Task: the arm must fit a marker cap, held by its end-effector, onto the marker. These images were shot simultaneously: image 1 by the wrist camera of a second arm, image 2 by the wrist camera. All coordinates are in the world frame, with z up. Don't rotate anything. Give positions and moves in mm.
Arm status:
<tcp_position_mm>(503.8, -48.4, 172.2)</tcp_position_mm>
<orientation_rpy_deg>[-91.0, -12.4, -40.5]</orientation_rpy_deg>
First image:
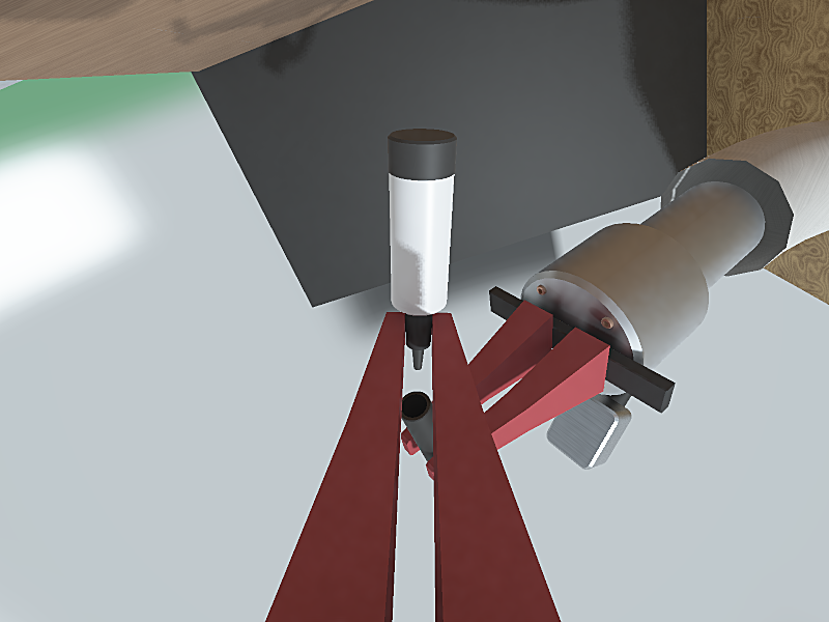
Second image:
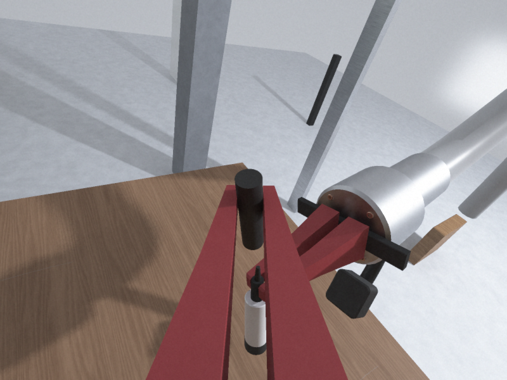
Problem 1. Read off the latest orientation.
[-91.0, -12.4, -40.5]
